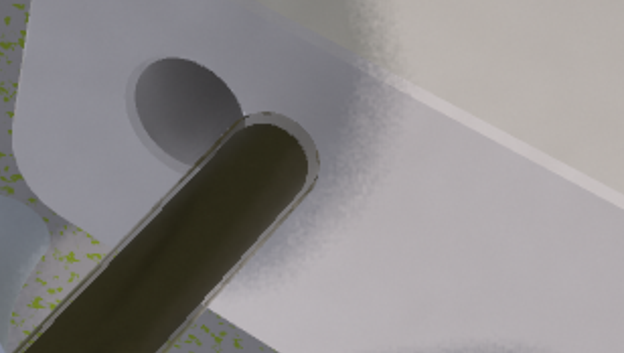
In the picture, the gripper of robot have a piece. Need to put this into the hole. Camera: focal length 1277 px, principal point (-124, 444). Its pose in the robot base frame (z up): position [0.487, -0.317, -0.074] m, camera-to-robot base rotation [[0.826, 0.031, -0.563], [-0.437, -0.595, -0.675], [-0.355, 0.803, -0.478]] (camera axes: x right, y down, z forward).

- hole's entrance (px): (184, 118)
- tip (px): (277, 151)
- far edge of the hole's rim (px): (156, 151)
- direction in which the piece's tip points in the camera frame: [0.65, -0.65, 0.39]
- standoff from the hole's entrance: 6 mm
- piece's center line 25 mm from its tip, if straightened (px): (109, 335)
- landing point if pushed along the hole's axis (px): (311, 114)
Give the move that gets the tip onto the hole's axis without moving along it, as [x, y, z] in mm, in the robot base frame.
[-12.8, -1.8, -3.6]
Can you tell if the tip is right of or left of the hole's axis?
right
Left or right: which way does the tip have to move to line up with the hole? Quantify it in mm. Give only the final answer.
left, 8 mm
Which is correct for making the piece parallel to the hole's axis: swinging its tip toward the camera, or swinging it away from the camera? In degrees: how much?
0°
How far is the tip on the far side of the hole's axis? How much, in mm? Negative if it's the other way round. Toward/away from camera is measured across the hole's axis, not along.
-11
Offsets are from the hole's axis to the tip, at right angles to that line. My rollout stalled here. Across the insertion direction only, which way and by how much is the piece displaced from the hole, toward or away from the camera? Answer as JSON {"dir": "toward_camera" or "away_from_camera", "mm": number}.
{"dir": "toward_camera", "mm": 11}
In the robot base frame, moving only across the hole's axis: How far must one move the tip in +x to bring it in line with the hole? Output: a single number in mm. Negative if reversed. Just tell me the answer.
-13
